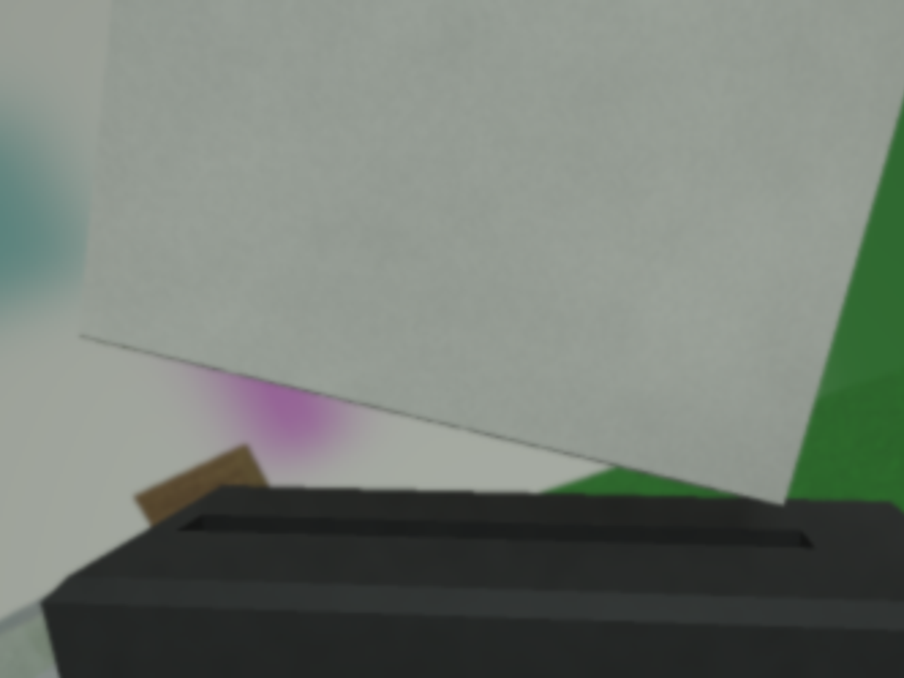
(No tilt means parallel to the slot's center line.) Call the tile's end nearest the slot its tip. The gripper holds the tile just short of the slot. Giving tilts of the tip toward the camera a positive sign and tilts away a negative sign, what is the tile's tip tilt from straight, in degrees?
+11°
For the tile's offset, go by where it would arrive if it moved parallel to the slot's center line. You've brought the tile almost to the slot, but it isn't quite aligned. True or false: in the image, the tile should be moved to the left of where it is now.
False
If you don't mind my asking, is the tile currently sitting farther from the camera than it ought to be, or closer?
closer
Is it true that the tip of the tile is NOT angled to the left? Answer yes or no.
no
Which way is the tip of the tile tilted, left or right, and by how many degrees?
Left, 13 degrees
